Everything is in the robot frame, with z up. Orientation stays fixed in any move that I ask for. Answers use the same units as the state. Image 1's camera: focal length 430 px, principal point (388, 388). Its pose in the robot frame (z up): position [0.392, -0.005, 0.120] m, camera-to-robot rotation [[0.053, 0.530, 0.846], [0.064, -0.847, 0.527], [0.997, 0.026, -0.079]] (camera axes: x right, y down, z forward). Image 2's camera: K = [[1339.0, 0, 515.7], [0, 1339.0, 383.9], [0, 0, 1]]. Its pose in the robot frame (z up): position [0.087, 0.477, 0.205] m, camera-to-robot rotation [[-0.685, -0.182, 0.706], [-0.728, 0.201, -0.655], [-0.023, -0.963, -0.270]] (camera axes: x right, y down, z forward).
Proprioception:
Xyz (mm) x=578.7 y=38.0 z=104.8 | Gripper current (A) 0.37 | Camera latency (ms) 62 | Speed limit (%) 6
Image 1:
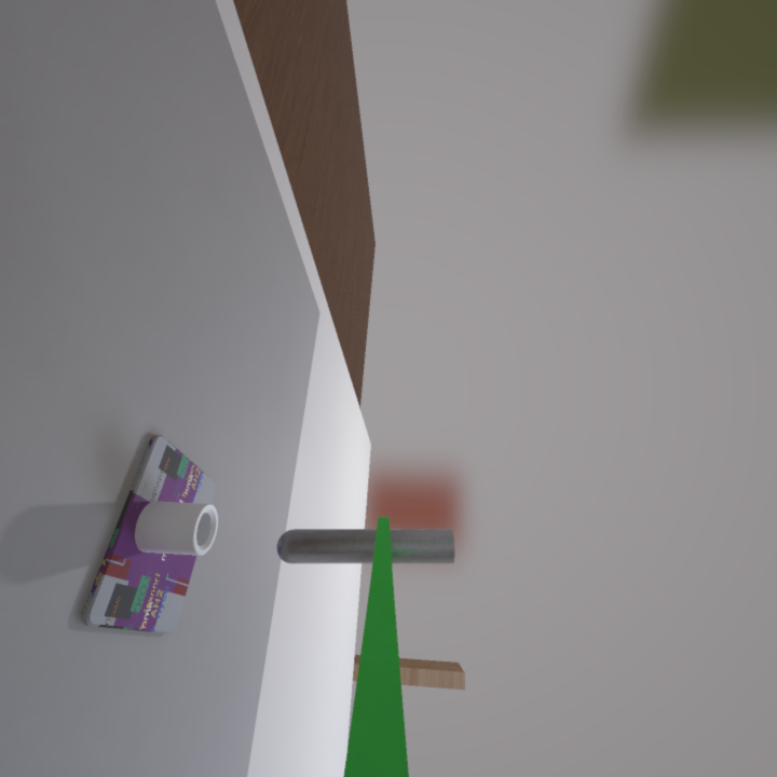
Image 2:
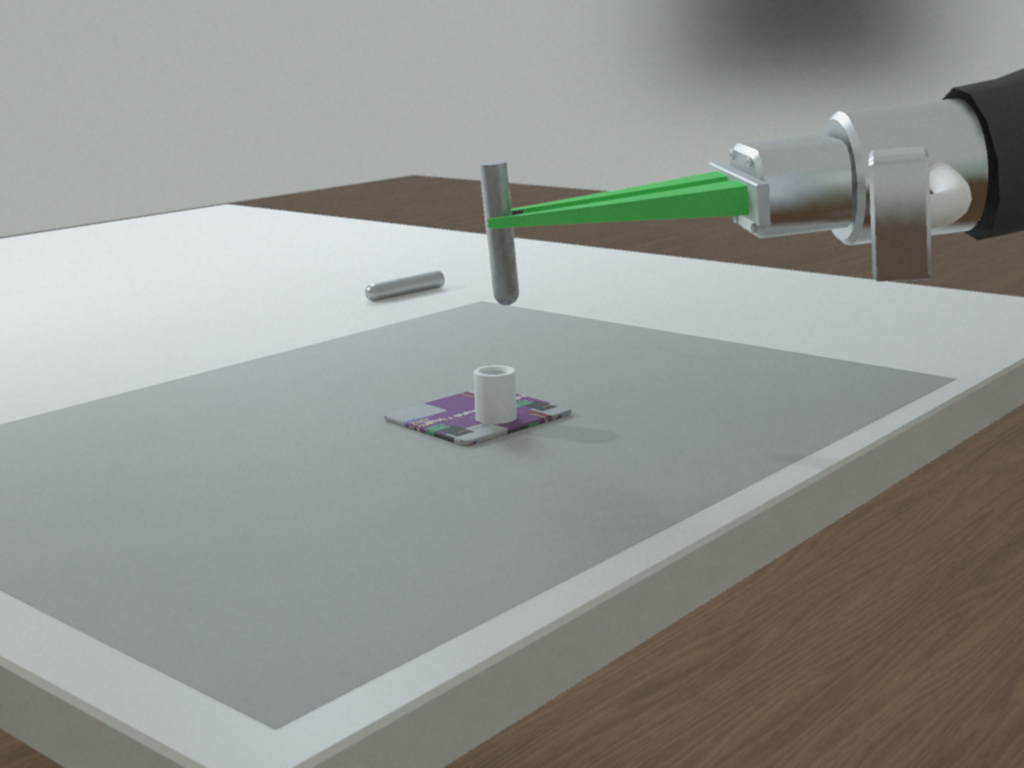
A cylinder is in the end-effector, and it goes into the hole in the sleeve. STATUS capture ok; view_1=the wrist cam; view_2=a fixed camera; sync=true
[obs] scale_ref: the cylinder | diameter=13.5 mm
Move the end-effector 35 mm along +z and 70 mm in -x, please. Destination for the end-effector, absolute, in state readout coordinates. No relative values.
x=508.7 y=38.0 z=139.8
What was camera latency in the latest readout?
62 ms
